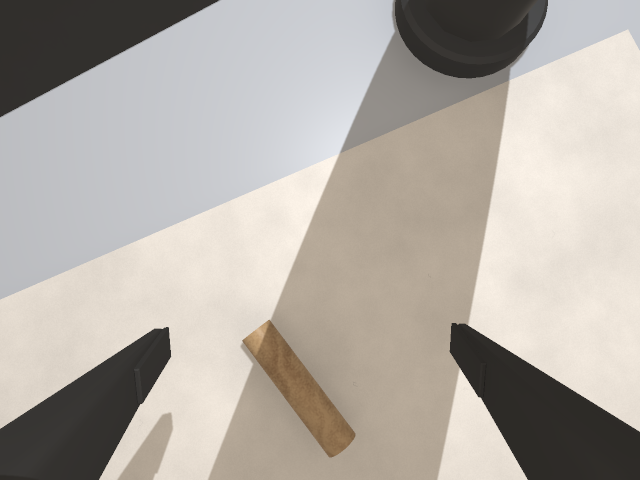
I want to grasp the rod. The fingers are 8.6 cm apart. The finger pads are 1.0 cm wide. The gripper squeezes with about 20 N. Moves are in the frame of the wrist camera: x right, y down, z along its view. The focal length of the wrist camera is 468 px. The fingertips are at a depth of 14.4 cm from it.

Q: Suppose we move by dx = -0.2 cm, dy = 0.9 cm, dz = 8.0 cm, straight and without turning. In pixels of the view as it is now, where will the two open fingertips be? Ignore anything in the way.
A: [220, 324] and [400, 322]

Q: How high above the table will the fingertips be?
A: 5.2 cm

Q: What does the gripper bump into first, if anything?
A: Nothing
